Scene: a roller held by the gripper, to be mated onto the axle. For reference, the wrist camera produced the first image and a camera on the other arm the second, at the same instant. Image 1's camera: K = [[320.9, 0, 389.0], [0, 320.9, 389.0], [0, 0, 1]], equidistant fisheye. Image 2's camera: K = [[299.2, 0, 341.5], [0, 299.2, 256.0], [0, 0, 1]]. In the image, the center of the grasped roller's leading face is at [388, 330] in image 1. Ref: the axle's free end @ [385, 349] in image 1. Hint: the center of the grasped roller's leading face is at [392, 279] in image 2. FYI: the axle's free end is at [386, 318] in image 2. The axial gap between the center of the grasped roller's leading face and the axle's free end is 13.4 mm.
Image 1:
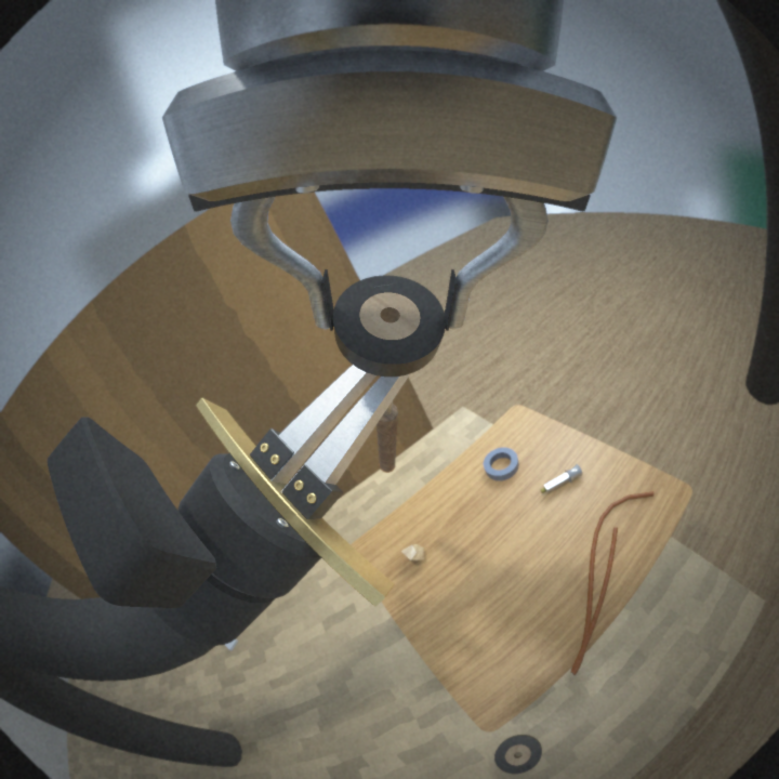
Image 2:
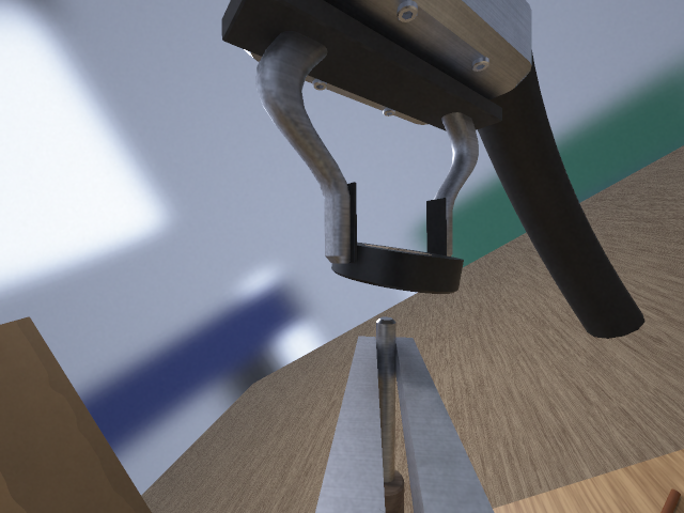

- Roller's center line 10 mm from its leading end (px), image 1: [390, 314]
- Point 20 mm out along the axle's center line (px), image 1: [385, 315]
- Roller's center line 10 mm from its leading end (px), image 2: [397, 249]
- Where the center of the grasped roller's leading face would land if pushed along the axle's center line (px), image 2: [392, 318]
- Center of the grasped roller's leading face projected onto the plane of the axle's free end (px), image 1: [388, 352]

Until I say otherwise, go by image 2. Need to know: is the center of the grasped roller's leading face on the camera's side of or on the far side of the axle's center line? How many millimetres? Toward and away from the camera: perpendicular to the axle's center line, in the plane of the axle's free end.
Camera's side, 0.4 mm

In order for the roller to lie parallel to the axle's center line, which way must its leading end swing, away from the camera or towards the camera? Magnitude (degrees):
Towards, 2°

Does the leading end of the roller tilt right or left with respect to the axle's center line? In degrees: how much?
Left, 8°

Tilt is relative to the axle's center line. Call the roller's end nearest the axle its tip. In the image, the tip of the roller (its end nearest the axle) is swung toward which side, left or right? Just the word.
left

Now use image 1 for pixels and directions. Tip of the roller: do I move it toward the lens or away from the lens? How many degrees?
Toward the lens, 7°

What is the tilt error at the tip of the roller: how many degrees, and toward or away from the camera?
7° away from the camera
